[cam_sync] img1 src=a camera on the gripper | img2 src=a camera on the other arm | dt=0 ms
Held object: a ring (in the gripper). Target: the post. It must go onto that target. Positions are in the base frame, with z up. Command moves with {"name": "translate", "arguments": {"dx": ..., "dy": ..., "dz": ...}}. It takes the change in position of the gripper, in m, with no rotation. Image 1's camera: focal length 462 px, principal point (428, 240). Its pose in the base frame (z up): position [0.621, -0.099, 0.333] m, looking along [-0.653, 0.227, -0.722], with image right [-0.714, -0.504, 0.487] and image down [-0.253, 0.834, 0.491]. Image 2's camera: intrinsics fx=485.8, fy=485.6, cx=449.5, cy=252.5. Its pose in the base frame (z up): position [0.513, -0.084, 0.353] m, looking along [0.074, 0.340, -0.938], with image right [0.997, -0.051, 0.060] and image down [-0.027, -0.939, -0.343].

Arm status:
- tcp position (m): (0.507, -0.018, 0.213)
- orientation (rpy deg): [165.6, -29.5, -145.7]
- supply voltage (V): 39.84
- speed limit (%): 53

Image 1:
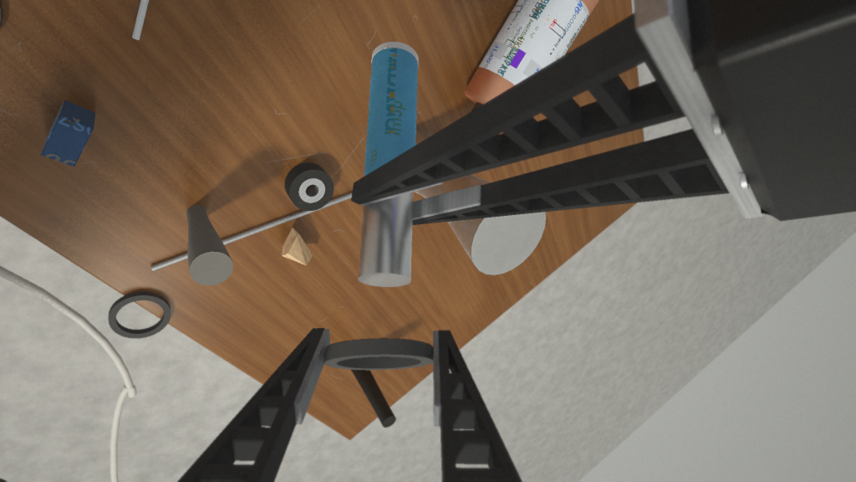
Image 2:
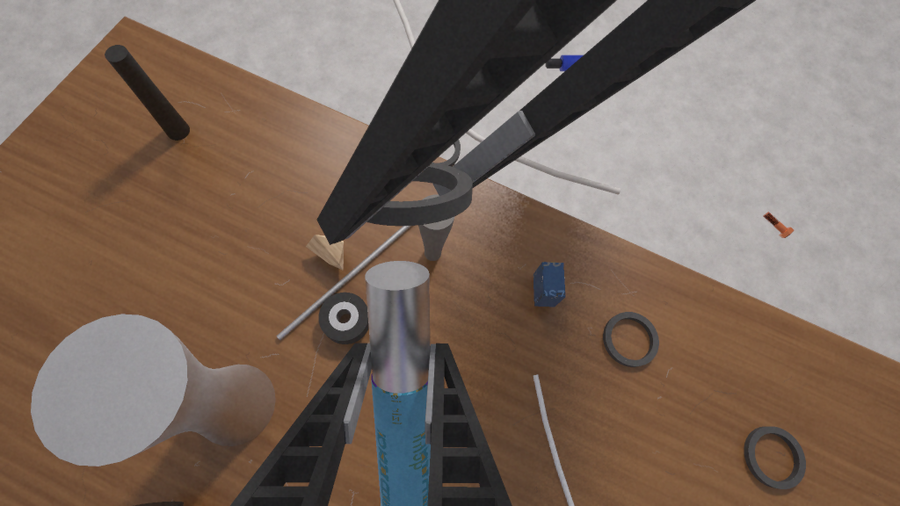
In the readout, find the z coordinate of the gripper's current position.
0.213 m
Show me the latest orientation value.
[165.6, -29.5, -145.7]
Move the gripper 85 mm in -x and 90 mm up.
{"name": "translate", "arguments": {"dx": -0.085, "dy": 0.000, "dz": 0.090}}
